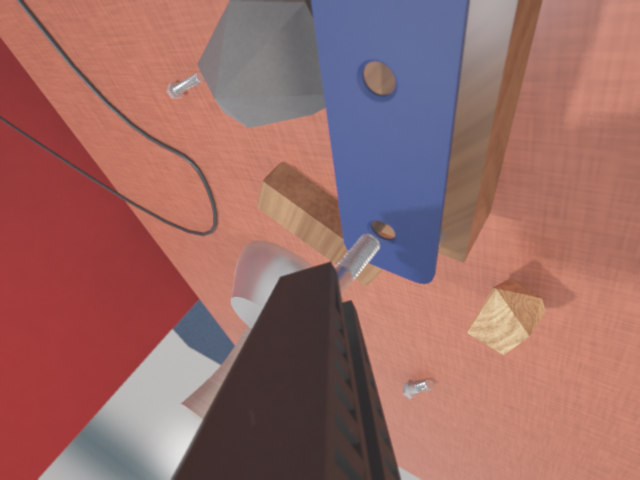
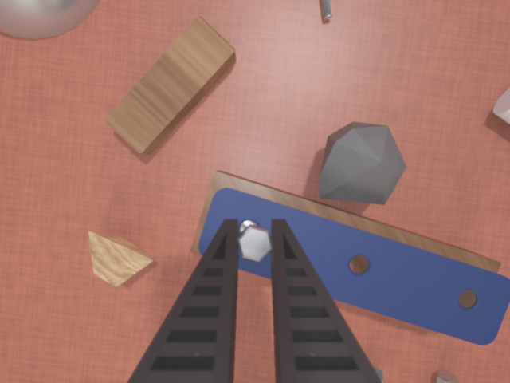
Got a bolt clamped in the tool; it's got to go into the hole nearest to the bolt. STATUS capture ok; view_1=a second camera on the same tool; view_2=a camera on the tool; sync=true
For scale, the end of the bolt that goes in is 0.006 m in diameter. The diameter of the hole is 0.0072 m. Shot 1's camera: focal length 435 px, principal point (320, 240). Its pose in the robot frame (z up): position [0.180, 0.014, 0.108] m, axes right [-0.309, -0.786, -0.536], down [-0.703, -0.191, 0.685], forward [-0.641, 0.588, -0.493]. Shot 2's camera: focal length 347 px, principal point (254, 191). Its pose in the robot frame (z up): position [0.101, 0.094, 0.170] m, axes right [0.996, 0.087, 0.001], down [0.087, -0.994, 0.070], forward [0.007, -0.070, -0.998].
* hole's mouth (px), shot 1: (381, 232)
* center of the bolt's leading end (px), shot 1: (370, 241)
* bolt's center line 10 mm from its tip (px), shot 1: (350, 265)
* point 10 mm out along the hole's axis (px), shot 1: (363, 258)
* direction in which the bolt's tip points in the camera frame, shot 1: [0.58, -0.62, 0.53]
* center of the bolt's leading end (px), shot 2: (248, 228)
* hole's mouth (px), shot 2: (248, 230)
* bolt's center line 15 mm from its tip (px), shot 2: (251, 236)
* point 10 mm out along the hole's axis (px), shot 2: (248, 235)
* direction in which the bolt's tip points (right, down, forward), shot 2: [-0.09, -0.05, 0.99]
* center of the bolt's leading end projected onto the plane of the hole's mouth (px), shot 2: (248, 227)
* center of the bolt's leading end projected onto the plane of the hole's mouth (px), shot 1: (377, 232)
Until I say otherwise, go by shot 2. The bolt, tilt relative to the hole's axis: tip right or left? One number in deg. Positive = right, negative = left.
-5
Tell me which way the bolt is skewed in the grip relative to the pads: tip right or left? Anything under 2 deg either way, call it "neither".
left
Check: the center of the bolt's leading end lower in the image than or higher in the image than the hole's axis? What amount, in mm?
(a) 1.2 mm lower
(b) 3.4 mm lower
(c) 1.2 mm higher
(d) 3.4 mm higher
c
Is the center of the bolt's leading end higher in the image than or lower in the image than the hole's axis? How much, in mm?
1.2 mm higher
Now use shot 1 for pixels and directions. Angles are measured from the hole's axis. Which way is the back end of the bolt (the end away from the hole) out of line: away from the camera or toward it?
Toward it
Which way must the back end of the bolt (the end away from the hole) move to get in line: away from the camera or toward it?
Away from the camera
